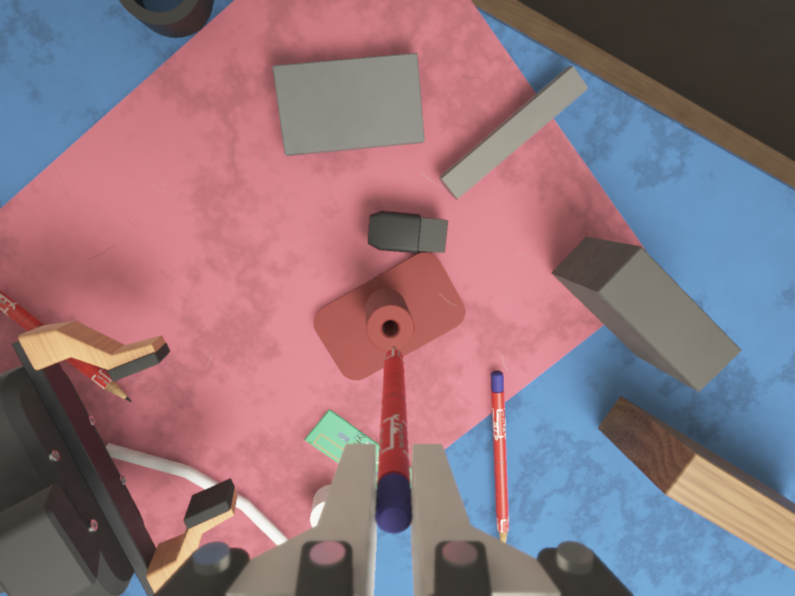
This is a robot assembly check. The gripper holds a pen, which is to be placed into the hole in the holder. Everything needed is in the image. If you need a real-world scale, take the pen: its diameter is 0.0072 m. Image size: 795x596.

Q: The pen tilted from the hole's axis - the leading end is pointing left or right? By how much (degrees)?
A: Right, 4°
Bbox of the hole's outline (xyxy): [382, 320, 398, 336]
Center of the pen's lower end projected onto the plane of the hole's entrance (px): (389, 328)

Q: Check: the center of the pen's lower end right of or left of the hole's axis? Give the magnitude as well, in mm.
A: Left, 0.2 mm
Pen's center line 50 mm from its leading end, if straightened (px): (404, 393)
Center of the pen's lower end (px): (394, 347)
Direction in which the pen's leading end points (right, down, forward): [-0.01, -0.19, 0.98]

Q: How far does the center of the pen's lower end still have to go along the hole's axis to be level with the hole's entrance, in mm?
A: Hard to tell when looking along the axis: roughly 25 to 50 mm. A side view would settle it.
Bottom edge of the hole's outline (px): (390, 336)

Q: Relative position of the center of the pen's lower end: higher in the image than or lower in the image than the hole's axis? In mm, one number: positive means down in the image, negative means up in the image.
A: -0.1
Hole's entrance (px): (390, 328)
